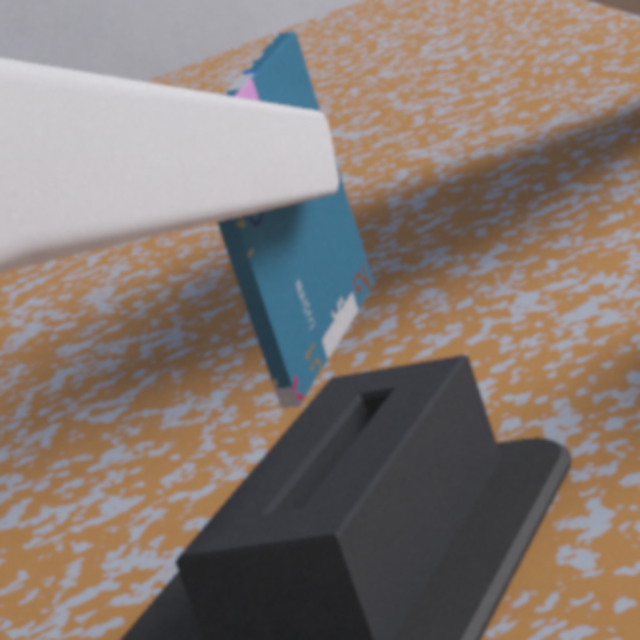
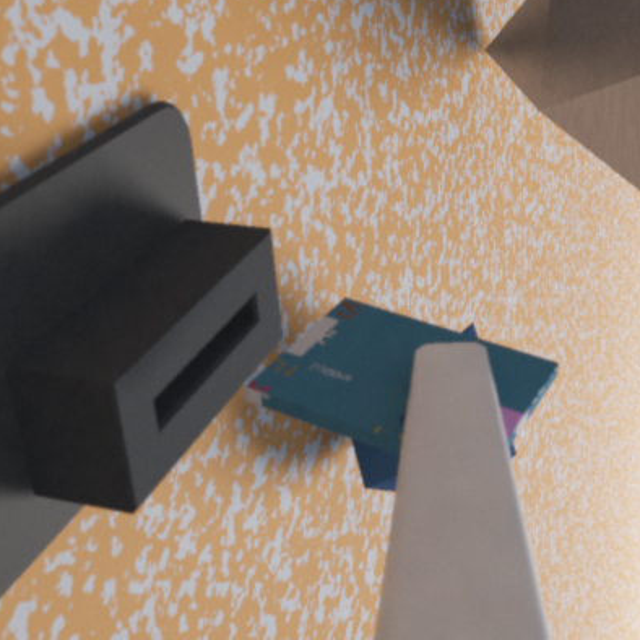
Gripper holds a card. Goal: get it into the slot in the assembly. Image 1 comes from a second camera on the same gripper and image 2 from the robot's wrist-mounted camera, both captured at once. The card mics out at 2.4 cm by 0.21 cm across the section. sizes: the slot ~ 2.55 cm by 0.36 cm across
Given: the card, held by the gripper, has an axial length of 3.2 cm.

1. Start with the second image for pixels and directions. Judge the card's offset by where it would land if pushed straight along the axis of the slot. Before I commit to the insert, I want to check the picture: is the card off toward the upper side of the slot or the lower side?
It's off toward the upper side in the picture.

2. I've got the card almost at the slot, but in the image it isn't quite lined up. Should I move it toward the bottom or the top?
bottom

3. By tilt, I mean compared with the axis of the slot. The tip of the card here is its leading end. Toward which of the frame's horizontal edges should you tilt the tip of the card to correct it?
Toward the bottom edge

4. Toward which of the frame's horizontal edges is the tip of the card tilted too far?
Toward the top edge

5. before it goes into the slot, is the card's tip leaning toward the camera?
no

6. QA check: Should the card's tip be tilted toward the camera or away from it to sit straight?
The tip should be tilted 4° toward the camera.

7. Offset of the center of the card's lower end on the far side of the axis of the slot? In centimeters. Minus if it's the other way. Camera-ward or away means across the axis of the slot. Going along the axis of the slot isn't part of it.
0.52

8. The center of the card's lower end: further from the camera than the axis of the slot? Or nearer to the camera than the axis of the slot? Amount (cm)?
0.52 cm further
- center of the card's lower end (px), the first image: (330, 344)
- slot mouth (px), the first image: (332, 446)
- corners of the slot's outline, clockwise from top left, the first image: (361, 394), (389, 390), (299, 506), (268, 510)
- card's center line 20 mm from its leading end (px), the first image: (277, 182)
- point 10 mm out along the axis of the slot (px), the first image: (302, 362)
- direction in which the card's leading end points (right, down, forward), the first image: [0.21, 0.89, 0.40]
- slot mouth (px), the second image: (211, 357)
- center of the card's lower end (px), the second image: (297, 344)
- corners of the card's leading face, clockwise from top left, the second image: (243, 385), (344, 296), (343, 309), (244, 400)
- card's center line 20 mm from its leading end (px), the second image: (434, 390)
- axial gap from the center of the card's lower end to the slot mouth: 0.93 cm
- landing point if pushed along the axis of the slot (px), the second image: (233, 336)
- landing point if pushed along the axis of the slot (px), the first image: (356, 419)

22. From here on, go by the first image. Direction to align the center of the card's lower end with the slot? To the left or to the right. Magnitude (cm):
0.34 cm left
